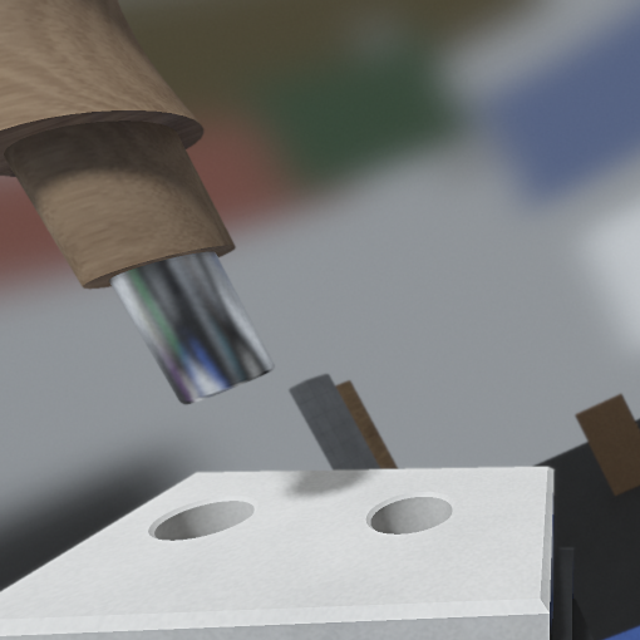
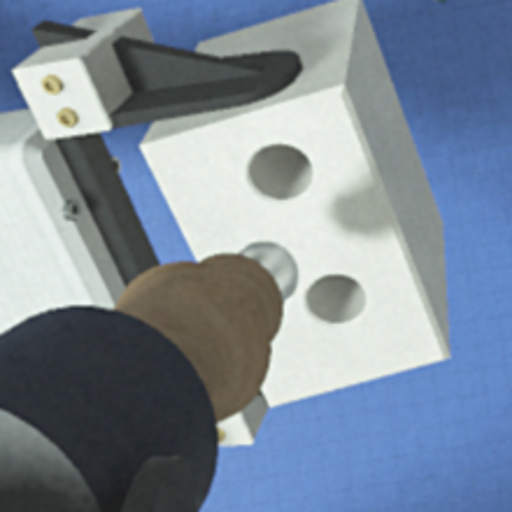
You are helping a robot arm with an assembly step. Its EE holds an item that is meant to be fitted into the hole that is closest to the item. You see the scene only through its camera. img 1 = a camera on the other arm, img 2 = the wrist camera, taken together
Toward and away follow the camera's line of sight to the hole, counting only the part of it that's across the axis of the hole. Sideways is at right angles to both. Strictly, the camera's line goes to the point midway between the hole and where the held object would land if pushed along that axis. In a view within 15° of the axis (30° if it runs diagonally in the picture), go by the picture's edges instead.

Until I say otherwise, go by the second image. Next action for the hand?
Swing the item's rear end 13° right and 16° to the far side, pivoting on its leading end. Move the item 2.0 mm left and 8.3 mm to the near side. Then push it straight in.
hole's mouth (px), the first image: [206, 516]
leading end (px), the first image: [231, 385]
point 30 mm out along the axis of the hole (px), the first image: [185, 342]
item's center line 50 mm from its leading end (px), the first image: [47, 54]
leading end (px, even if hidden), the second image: [266, 273]
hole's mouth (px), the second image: [281, 173]
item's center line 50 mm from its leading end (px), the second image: [154, 376]
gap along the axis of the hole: 23.5 mm
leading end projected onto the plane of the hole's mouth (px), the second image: [282, 209]
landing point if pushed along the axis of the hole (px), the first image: [246, 523]

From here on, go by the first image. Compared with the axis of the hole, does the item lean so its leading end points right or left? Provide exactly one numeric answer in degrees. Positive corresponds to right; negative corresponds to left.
+18
